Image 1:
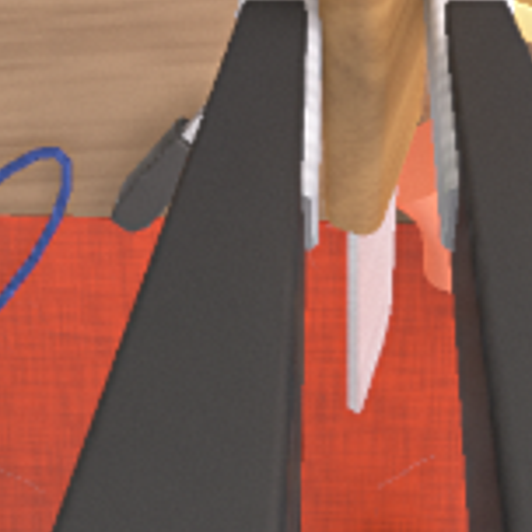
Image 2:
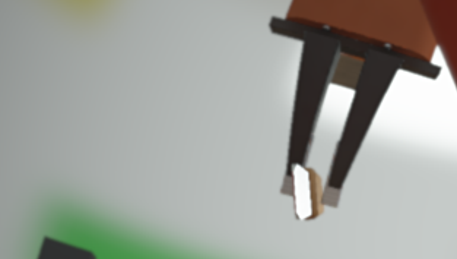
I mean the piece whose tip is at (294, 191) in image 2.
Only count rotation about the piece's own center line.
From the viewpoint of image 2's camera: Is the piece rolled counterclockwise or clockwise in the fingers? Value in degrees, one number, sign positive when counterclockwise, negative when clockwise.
20

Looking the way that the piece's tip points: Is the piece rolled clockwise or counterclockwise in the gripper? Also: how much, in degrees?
20° clockwise
